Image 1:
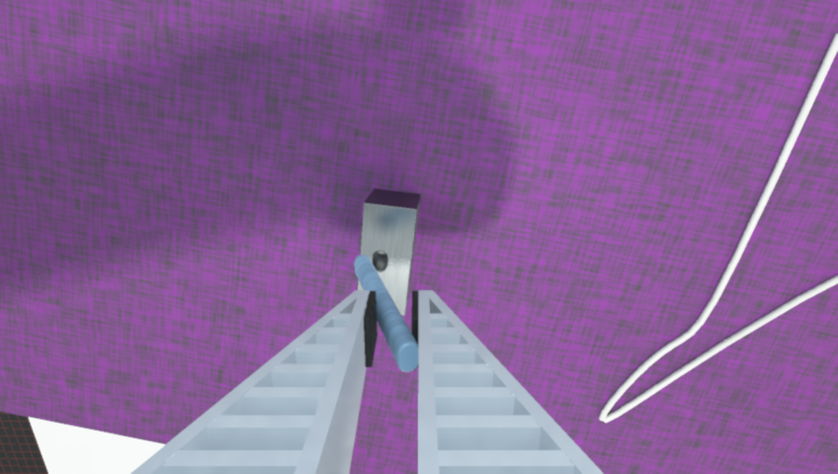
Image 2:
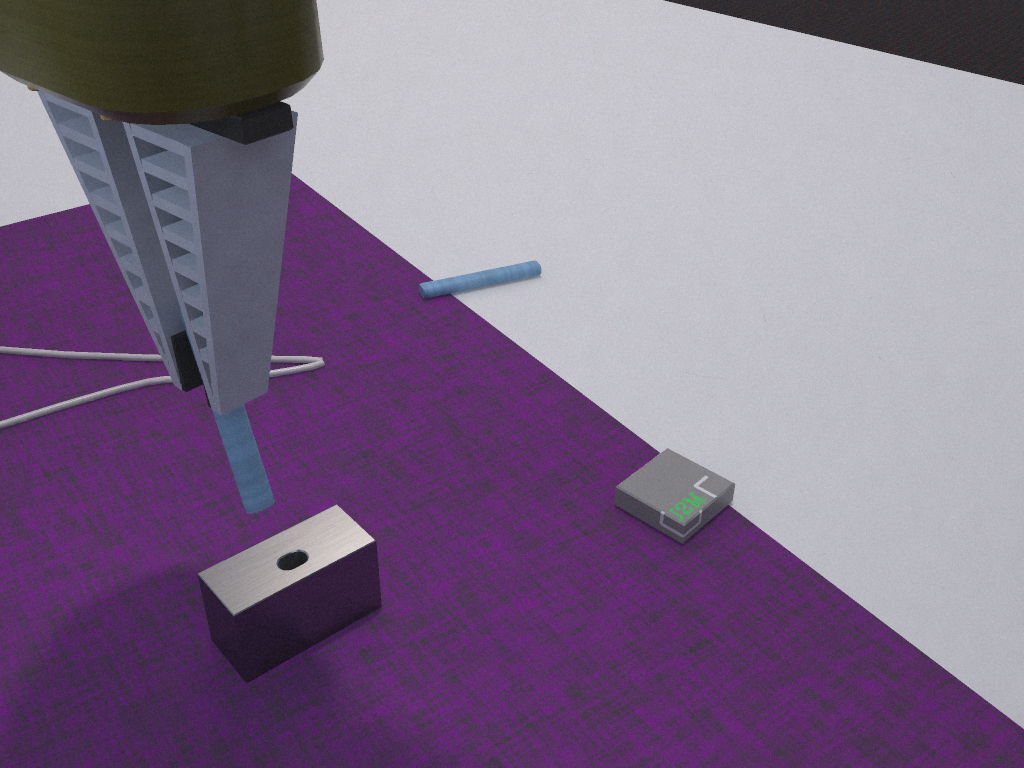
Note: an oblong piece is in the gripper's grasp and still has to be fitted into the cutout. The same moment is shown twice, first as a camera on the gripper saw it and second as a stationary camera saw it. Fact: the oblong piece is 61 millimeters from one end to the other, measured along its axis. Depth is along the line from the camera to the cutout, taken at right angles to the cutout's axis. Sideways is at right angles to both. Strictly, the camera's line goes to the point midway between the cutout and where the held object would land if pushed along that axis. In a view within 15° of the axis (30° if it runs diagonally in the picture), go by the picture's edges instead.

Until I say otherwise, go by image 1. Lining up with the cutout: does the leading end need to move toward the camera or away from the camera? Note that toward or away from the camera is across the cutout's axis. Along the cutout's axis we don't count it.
Away
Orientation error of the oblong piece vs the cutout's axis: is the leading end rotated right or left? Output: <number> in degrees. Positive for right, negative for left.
-20.7
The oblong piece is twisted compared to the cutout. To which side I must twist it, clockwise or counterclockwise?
Clockwise
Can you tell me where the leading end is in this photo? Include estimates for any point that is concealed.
[362, 265]
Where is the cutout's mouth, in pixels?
[379, 261]
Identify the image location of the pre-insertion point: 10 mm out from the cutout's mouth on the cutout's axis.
[376, 270]
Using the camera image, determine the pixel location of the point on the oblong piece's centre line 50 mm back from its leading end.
[398, 336]
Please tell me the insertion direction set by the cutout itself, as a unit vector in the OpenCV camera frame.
[0.06, -0.31, 0.95]
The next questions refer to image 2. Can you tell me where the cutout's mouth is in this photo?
[292, 559]
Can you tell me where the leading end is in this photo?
[260, 507]
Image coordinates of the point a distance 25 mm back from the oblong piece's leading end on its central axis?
[234, 427]
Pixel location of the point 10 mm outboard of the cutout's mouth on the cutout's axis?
[289, 535]
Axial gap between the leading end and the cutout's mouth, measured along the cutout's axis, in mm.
28 mm
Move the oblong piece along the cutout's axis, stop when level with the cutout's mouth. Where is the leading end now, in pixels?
[272, 579]
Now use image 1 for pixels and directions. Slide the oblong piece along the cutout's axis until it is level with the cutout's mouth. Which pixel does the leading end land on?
[374, 241]
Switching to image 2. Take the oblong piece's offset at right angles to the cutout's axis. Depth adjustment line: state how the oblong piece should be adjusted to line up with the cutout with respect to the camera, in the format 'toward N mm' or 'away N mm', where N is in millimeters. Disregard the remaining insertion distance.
away 7 mm
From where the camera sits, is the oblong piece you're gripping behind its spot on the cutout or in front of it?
In front
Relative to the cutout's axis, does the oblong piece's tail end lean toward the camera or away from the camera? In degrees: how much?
Away, 20.0°
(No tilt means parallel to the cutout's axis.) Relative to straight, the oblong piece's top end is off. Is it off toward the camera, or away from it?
away
